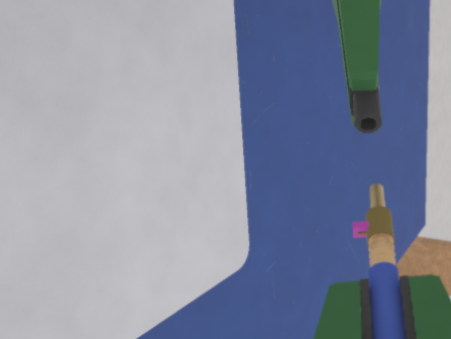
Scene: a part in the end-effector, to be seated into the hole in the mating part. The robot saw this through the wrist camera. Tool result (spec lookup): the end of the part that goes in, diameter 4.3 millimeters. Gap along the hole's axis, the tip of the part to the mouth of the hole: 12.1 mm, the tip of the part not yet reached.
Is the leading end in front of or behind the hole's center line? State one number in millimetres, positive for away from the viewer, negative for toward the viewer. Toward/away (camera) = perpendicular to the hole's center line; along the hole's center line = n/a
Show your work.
Leading end at [376, 188], hole at [368, 124]
Gap along the axis ≈ 12.1 mm
Pushed straight in, it lands at [374, 159]
Its miss has a component of 35.1 px away from the viewer
Scale that way ≈ 2.33 px/mm
Offset = 35.1 / 2.33 = 15.1 mm
Answer: 15.1
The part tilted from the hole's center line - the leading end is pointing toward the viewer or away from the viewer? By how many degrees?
11 degrees away
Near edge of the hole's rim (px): [367, 118]
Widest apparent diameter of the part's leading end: 14 px
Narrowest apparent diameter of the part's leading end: 11 px
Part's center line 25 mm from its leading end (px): [381, 248]
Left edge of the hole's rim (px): [360, 125]
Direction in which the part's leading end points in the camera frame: [-0.04, -0.66, 0.75]
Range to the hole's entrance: 16.5 cm
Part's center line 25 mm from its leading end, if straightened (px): [381, 258]
